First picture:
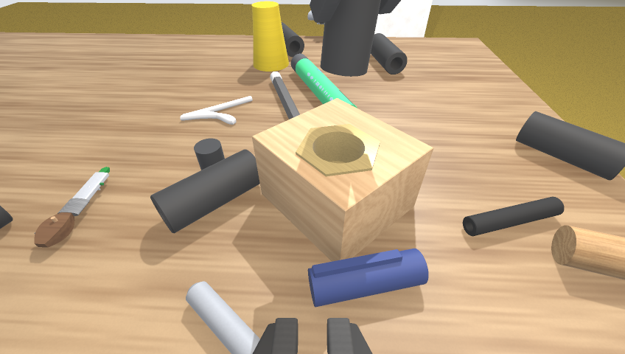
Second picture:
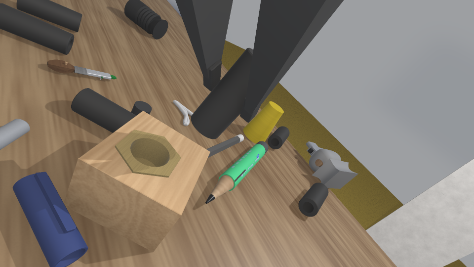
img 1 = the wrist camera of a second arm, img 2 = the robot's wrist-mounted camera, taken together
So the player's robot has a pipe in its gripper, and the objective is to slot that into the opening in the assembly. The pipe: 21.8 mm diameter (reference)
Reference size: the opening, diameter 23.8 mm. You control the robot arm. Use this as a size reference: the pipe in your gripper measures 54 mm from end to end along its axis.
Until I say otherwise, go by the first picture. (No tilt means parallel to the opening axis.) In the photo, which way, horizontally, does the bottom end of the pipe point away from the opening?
Left
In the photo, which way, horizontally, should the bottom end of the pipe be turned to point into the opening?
Right
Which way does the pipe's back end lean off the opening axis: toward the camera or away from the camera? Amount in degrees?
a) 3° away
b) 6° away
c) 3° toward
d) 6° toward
b
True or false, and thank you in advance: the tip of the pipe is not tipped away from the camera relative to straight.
True
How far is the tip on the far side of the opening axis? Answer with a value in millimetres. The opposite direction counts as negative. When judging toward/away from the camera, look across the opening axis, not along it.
26.6
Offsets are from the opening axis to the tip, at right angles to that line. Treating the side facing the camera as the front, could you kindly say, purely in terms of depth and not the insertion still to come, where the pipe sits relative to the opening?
Behind it
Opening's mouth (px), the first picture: (338, 146)
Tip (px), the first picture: (343, 68)
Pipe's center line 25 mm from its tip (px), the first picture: (352, 7)
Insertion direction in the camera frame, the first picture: [0.01, 0.73, 0.68]
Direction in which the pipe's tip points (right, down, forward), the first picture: [-0.09, 0.80, 0.60]
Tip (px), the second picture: (205, 126)
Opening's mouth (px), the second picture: (150, 151)
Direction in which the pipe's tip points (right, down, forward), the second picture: [-0.64, 0.64, 0.42]
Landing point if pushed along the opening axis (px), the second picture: (188, 152)
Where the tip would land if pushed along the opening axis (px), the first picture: (340, 115)
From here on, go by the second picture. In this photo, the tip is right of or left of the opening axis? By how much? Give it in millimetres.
Right, 20.5 mm
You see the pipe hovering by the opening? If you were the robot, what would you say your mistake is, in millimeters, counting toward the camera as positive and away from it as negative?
-16.9 mm
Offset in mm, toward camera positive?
-16.9 mm
